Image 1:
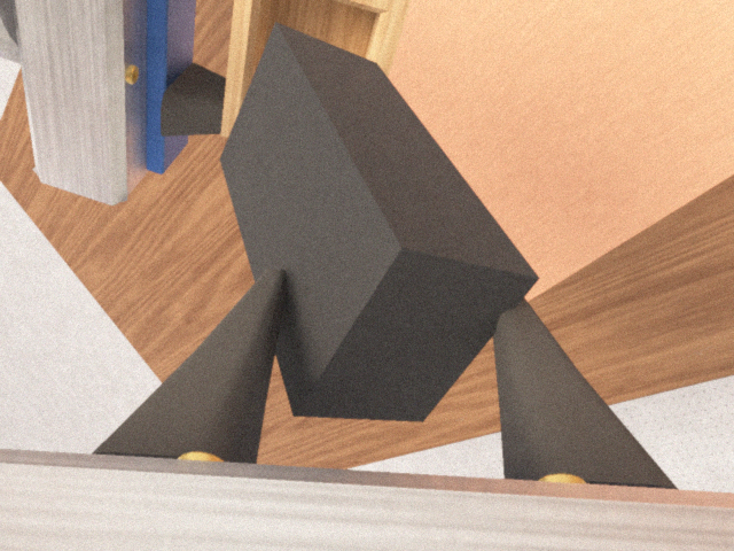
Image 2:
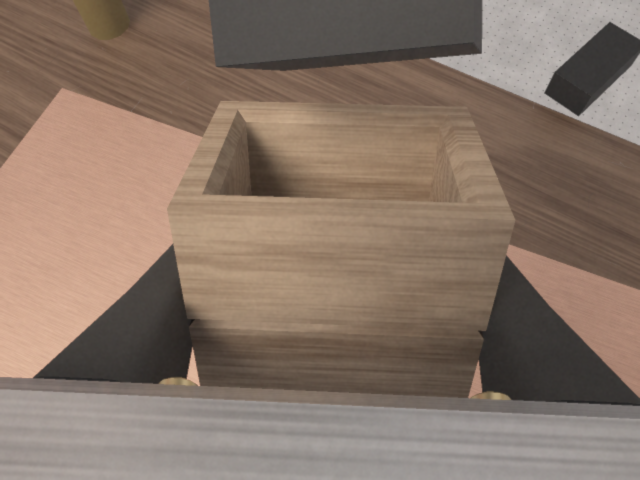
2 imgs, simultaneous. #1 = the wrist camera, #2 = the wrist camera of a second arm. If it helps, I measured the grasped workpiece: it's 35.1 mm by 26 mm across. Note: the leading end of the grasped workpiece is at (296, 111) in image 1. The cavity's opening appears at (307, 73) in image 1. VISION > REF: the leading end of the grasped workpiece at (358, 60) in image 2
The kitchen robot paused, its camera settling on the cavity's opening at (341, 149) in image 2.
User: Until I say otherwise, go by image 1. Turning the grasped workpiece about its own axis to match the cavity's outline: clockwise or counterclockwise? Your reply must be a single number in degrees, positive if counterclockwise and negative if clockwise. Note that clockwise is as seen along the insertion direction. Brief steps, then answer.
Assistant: Across its tip, its midline runs from (268, 172) to (328, 43)
Matched to the cavity, that would run from (285, 174) to (309, 38)
So it's rolled about 15° clockwise
So: +15
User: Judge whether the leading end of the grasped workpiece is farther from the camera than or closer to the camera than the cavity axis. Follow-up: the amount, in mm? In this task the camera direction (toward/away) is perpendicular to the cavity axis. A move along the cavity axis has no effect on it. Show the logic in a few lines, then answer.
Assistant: Image 1: tip at (296, 111), cavity at (307, 73)
Image 2: tip at (358, 60), cavity at (341, 149)
Let g be the gap along the axis, d the offset away from image 1's camera, and s the offset to the right in image 1
s ≈ 0.1 mm
In image 1 it looks 9.0 mm out along the axis: 0.46 g + 0.89 d = 9.0
In image 2 it looks 13.5 mm out along the axis: 0.89 g - 0.03 d + 0.45 s = 13.5
Solving: g = 15.2 mm, d = 2.3 mm
So: farther, 2.3 mm
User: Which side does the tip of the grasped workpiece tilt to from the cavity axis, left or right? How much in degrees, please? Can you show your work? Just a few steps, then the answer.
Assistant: Tip at (296, 111)
50 mm back along its center line: (361, 242)
If it were straight, that would be at (257, 251)
The difference has a component of 97.7 px right
At about 5.53 px/mm, that's 97.7 / 5.53 = 17.7 mm
Its back end leans asin(17.7 / 50) = 21° that way, so its tip points left
So: left, 21 degrees
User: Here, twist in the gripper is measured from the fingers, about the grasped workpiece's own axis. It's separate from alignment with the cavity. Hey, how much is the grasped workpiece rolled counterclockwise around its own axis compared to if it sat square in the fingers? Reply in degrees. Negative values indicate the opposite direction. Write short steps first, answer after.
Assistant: Across its tip, its midline runs from (268, 172) to (328, 43)
Square in the fingers, that would run from (301, 173) to (291, 38)
So it's rolled about 28° clockwise
So: -28
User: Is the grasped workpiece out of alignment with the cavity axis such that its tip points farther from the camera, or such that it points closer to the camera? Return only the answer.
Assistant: farther
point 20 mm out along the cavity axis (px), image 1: (295, 113)
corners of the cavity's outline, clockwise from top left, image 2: (245, 113), (440, 118), (465, 196), (216, 188)
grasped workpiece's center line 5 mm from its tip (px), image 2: (357, 25)
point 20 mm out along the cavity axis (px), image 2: (345, 26)
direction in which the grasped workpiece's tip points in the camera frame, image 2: [0.07, 0.96, 0.26]
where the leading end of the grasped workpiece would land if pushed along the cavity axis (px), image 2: (354, 150)
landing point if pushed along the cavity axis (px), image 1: (305, 81)
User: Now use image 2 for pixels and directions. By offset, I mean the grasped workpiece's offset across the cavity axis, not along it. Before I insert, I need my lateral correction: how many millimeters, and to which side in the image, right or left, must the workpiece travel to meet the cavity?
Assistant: 2.2 mm, left
